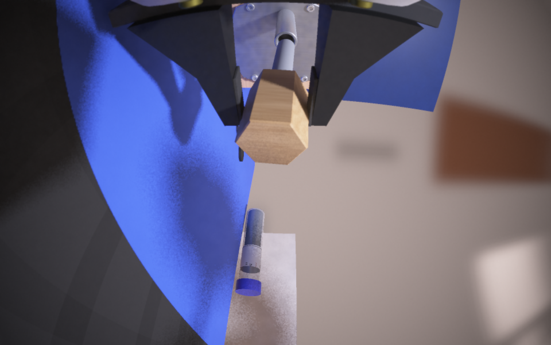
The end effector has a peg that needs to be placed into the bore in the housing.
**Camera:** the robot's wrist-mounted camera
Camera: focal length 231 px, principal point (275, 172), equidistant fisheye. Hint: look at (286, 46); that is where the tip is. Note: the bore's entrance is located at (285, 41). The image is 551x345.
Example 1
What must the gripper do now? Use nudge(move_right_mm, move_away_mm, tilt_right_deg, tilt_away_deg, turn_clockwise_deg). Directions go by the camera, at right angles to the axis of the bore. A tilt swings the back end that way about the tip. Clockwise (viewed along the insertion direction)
nudge(-0.1, 0.0, 4, 0, 0)
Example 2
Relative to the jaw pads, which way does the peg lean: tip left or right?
right
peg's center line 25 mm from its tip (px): (282, 67)
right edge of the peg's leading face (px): (294, 46)
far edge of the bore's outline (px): (285, 49)
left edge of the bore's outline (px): (277, 41)
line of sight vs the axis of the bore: 24°
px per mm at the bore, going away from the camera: 1.4
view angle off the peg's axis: 25°
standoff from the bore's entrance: 7.3 mm
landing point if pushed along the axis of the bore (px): (285, 41)
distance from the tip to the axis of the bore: 0.1 mm
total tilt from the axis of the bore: 4°
